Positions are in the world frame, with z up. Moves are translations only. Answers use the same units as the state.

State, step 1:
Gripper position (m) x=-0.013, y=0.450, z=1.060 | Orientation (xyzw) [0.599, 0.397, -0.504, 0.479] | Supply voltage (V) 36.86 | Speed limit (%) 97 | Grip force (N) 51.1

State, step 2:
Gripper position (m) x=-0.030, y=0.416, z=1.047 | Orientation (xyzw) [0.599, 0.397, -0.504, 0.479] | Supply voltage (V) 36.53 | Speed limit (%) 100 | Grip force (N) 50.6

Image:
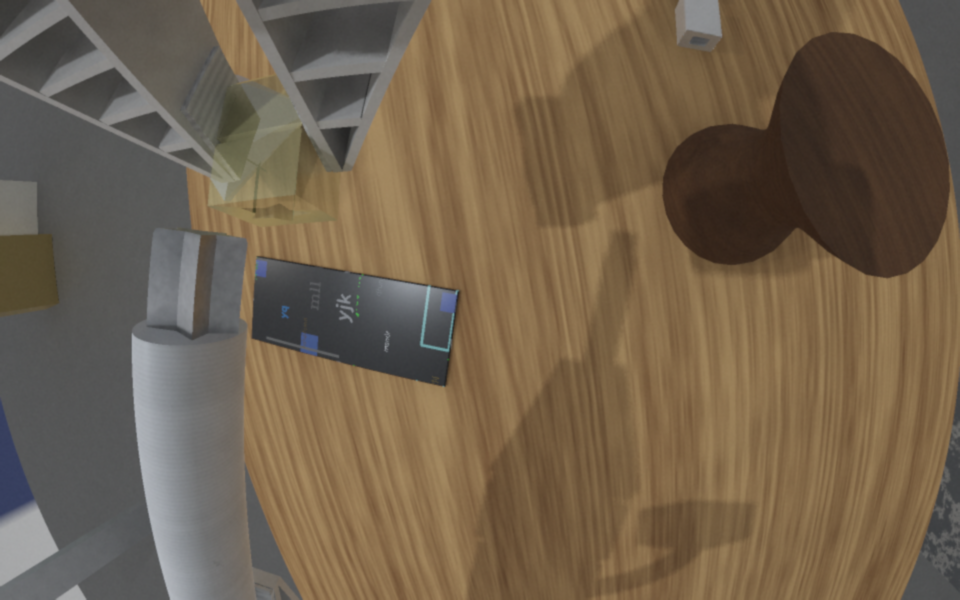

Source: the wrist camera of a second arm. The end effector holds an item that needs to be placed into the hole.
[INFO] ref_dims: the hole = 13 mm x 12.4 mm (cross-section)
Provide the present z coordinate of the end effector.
1.047 m
